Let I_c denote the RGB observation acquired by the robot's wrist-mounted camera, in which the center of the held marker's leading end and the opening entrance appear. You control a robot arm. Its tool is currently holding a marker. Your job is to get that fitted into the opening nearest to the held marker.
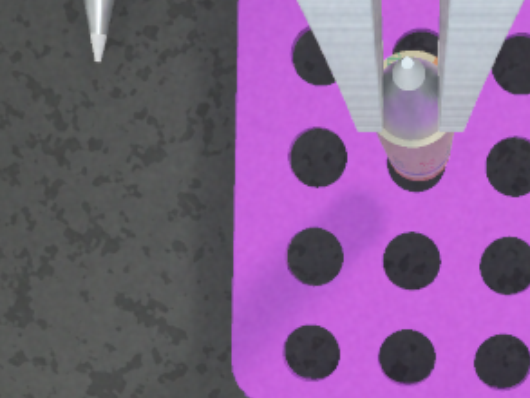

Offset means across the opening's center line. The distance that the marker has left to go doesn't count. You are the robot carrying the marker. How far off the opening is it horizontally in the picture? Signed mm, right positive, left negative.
+1.0 mm
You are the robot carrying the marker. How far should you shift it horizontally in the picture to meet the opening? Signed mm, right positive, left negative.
-1.0 mm
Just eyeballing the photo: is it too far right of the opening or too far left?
It's too far right.
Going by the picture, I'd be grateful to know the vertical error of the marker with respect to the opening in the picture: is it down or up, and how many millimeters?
Up, 1.1 mm
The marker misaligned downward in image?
No
